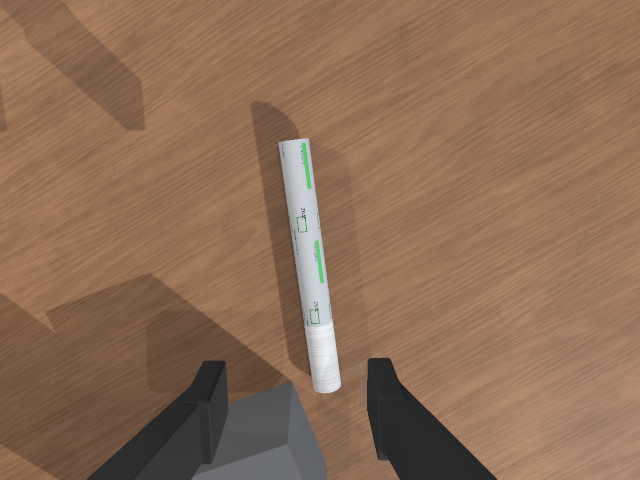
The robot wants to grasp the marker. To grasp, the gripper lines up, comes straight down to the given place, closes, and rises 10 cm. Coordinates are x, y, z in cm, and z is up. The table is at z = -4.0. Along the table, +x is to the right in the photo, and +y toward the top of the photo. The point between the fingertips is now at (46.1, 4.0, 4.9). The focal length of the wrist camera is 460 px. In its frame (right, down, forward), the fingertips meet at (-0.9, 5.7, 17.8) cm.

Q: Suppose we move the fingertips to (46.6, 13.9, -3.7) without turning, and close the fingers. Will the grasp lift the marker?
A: Yes.

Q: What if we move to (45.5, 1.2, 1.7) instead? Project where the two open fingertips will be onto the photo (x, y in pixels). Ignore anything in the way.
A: (228, 408) and (344, 406)

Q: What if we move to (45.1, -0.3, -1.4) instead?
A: (233, 403) and (333, 401)

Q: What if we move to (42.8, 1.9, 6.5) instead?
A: (128, 464) and (279, 461)
